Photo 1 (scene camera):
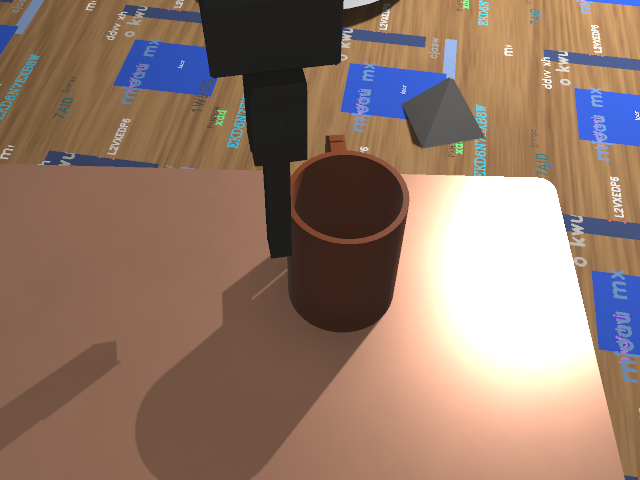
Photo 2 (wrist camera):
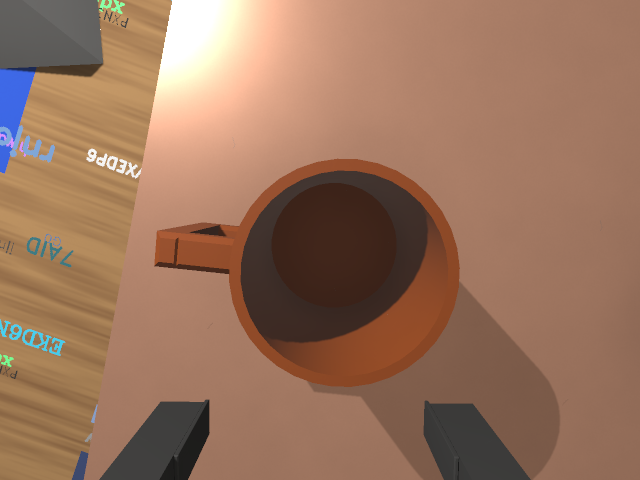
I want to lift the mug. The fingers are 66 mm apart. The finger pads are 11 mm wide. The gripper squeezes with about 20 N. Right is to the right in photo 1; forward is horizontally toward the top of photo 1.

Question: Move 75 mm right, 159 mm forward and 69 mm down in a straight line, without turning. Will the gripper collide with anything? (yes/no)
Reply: yes
